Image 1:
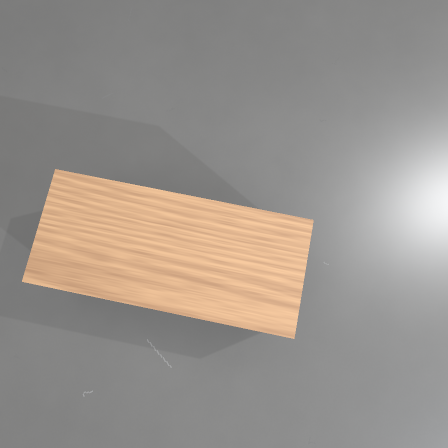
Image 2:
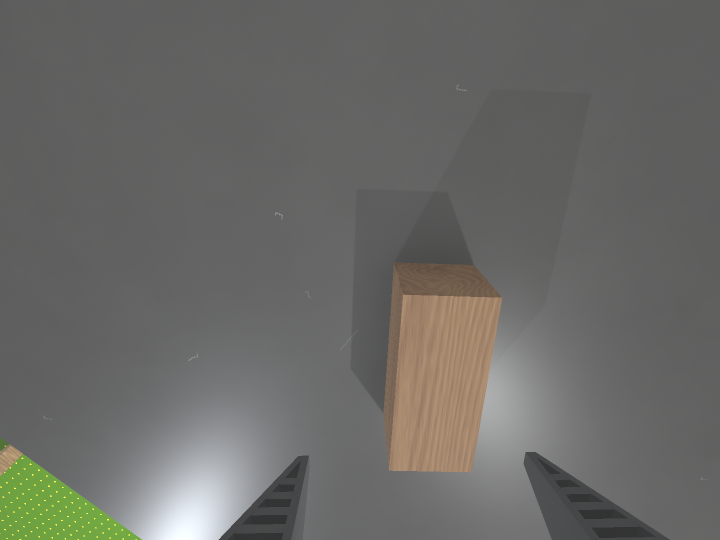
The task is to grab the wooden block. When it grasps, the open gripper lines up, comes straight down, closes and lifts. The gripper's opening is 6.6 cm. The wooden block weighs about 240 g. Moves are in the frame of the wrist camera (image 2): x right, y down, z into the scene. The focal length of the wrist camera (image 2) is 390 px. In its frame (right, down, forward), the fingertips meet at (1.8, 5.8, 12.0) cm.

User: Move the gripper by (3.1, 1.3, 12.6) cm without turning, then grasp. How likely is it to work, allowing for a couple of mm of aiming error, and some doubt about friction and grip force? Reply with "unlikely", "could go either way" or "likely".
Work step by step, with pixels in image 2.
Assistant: Open fingertips: (384, 383) and (489, 382)
Their height above the table: 5.0 cm
Way in: clear.
The fingers overlap it by 0.6 cm from their tips.
Width at the pads: 5.5 cm
Once gripped, the pads press on it head-on.
Weight: about 240 g
Center of mass: (432, 365), 0.3 cm horizontally from the middle of where it's gripped
The pads can hold that.
Answer: likely

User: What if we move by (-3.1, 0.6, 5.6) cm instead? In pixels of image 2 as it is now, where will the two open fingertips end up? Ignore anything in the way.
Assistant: (255, 414) and (402, 412)

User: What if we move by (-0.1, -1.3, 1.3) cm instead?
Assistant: (310, 405) and (504, 402)

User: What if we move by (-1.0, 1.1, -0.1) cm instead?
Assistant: (277, 498) and (494, 494)

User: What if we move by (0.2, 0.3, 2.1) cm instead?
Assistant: (321, 440) and (504, 437)

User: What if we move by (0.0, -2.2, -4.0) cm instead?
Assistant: (283, 452) and (607, 447)

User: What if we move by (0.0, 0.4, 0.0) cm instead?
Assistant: (309, 474) and (524, 471)

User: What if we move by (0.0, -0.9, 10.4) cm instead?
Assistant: (332, 356) and (448, 354)
